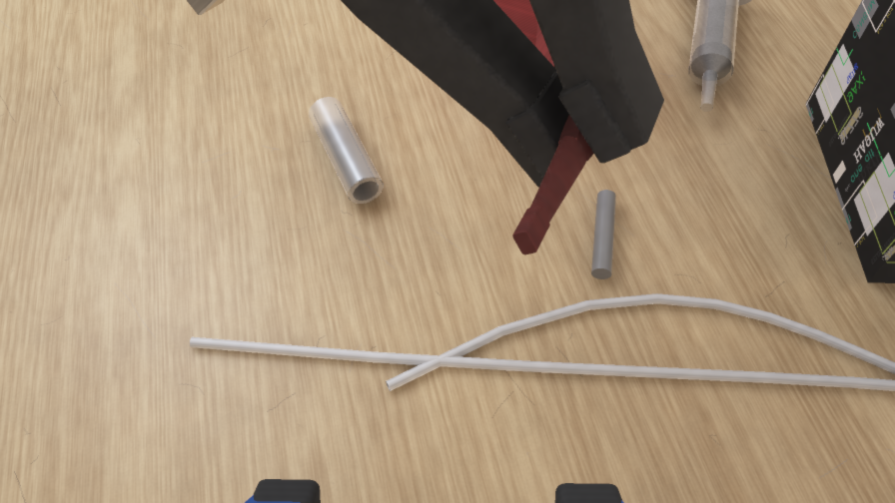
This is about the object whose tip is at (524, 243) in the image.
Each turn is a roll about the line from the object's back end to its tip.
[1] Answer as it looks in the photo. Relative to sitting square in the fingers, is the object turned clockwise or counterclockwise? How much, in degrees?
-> clockwise, 7°
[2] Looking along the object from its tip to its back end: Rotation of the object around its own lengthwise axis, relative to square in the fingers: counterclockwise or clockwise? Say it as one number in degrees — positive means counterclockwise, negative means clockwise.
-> -7
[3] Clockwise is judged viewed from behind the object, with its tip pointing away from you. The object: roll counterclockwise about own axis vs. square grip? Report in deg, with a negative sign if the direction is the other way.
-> 7
